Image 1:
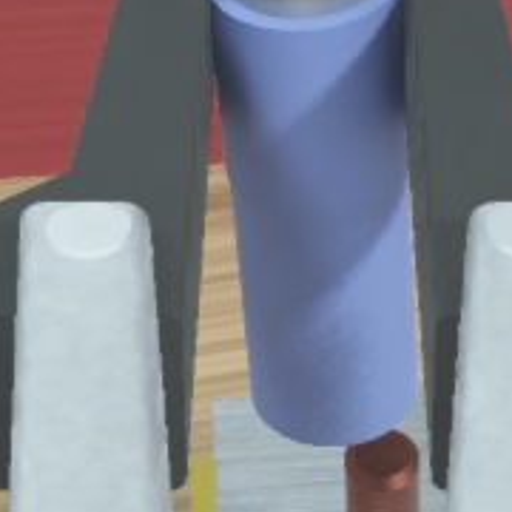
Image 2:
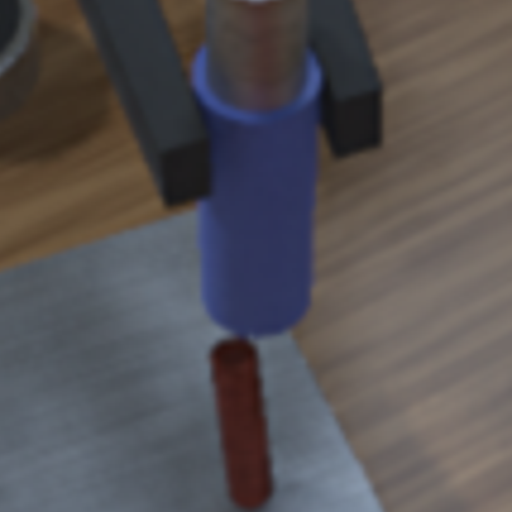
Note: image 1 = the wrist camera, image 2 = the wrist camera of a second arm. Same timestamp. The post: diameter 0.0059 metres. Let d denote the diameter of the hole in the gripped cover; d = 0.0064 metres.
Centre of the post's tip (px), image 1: (382, 453)
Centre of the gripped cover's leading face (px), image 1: (334, 388)
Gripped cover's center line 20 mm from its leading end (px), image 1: (319, 181)
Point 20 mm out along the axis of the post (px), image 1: (380, 291)
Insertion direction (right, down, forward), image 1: [0.03, 0.74, 0.67]
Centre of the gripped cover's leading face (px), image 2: (256, 293)
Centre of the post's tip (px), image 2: (233, 350)
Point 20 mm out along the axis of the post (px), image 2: (217, 224)
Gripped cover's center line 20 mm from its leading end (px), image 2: (256, 183)
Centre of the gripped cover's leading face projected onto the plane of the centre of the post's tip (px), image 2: (262, 343)
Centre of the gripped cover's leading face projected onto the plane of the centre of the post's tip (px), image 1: (336, 452)
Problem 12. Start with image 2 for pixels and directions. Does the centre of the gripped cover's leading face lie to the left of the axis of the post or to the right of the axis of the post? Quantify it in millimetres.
Right, 3.5 mm
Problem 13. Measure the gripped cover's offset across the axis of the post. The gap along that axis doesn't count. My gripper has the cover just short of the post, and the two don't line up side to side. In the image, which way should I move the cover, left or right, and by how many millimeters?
Left, 3.5 mm
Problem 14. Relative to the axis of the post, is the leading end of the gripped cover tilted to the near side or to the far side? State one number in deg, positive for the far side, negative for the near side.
9
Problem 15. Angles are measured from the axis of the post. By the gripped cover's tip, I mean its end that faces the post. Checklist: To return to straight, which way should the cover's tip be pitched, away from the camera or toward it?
The tip should be pitched 9° toward the camera.
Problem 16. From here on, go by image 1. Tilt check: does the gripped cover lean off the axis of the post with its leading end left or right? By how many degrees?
Right, 2°
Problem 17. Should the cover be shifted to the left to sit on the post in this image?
No
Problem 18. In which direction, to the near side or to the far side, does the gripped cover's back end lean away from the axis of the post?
Far side
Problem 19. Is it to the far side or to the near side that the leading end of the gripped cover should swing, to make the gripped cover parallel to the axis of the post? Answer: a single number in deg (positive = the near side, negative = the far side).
-10
